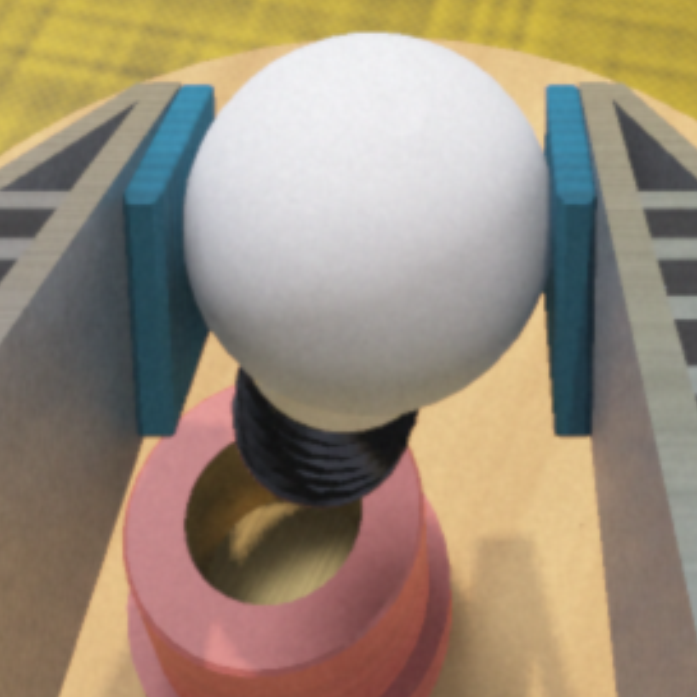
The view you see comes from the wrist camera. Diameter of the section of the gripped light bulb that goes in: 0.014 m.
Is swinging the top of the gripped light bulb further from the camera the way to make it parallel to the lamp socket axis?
yes
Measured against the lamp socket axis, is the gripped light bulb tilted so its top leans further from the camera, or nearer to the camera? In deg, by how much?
5.3° nearer
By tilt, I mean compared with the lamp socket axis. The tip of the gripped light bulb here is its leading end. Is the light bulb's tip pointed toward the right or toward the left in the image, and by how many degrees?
Toward the left, 9.7°
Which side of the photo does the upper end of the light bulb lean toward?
The right.
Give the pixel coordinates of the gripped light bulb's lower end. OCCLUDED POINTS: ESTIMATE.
(320, 421)
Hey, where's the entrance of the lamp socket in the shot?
(274, 511)
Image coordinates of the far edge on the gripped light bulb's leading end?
(305, 340)
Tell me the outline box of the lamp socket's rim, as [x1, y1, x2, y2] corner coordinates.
[184, 426, 362, 605]
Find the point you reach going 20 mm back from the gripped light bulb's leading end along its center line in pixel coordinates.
(353, 290)
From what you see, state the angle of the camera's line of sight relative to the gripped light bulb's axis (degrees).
24.8
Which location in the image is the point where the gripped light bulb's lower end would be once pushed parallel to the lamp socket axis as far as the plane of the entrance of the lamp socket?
(334, 511)
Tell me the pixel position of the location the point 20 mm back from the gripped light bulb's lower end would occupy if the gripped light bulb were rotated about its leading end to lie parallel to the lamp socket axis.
(298, 276)
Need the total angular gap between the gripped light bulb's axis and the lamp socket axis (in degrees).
11.1
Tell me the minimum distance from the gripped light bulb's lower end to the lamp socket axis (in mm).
5.1
